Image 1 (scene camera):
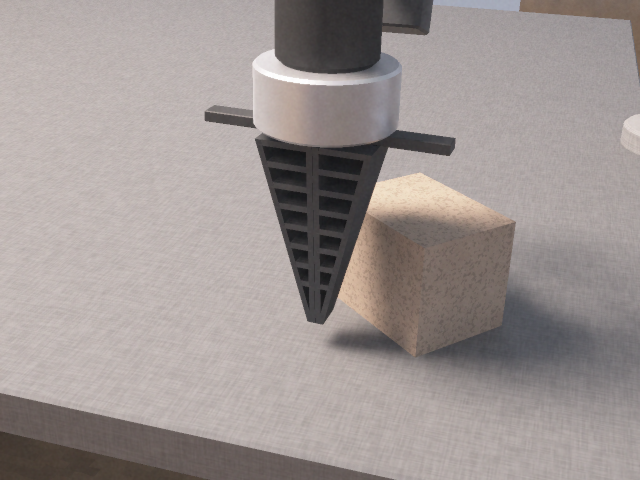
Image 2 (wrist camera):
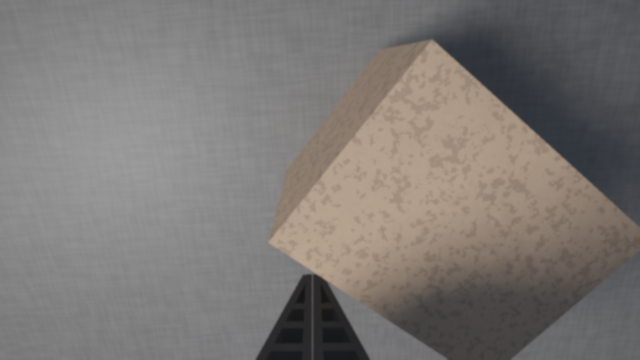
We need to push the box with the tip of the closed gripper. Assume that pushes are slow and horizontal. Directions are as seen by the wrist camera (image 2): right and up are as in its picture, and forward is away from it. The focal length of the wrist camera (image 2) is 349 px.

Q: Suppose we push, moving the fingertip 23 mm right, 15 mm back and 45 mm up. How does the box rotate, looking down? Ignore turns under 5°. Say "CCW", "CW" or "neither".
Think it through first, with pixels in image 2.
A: The push goes from (312, 290) to (366, 196).
In image 2, it goes mostly up.
The center of mass is at (425, 196). Projected to the push's height, it's at (411, 180).
The push's line passes left of the center of mass.
Pushing up, left of the center of mass, turns it clockwise.
Answer: CW
